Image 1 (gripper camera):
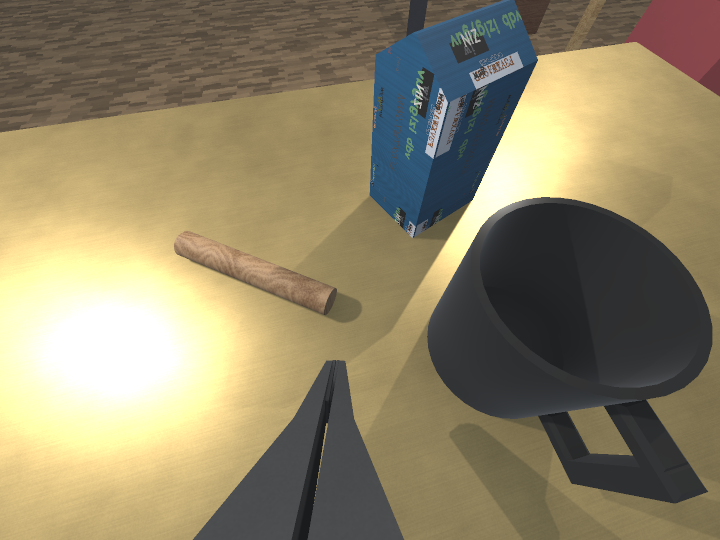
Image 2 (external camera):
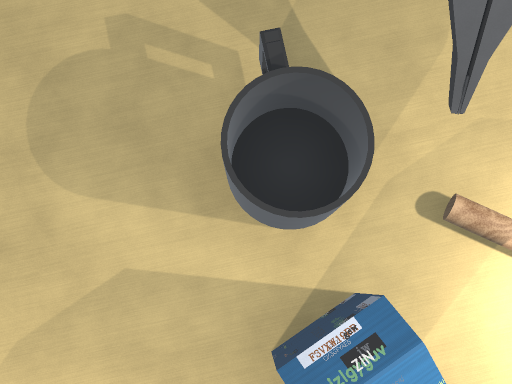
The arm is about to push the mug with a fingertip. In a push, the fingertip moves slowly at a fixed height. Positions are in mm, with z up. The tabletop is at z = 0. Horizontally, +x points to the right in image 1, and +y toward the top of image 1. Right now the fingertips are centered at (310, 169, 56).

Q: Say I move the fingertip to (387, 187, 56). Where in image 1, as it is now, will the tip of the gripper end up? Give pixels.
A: (511, 327)

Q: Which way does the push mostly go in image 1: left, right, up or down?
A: right

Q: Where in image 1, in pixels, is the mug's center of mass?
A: (527, 335)

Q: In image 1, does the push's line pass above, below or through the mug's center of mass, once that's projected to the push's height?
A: Through it

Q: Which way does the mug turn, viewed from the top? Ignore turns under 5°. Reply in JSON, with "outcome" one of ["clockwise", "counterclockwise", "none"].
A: {"outcome": "none"}

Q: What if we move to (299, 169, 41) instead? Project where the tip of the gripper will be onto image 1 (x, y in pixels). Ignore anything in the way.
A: (312, 376)

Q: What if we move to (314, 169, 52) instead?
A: (345, 371)

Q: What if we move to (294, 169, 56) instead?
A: (295, 369)
